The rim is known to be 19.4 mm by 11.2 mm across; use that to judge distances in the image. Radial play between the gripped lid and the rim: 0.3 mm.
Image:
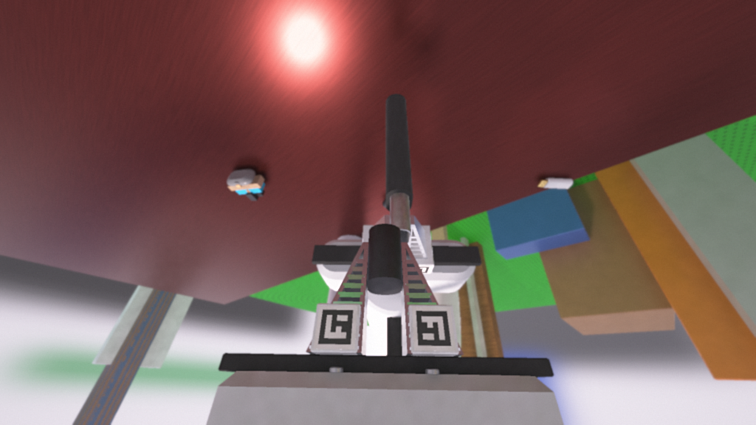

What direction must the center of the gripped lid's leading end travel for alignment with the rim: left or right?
Right

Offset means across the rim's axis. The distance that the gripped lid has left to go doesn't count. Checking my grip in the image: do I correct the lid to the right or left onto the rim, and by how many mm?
Right, 8.3 mm

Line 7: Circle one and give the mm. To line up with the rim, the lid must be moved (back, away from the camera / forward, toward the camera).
Back, away from the camera, 5.7 mm

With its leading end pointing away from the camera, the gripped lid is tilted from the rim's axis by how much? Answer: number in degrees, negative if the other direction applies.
0.8

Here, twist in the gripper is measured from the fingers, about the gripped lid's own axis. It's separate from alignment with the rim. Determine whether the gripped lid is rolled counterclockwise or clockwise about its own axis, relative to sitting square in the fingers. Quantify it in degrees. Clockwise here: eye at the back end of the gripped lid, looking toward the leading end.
0.0°

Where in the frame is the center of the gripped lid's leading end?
(384, 235)

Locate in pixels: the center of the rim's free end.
(400, 238)

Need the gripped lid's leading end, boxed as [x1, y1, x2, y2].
[369, 223, 400, 246]

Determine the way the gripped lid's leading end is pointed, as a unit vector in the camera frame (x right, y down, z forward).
[0.01, -0.81, 0.59]

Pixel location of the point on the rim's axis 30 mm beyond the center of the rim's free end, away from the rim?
(402, 293)

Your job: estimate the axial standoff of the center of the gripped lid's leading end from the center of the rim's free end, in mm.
1.6

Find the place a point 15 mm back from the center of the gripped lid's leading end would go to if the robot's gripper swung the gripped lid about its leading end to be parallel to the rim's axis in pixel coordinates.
(384, 262)

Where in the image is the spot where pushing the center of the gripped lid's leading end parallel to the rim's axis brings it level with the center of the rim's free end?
(384, 233)
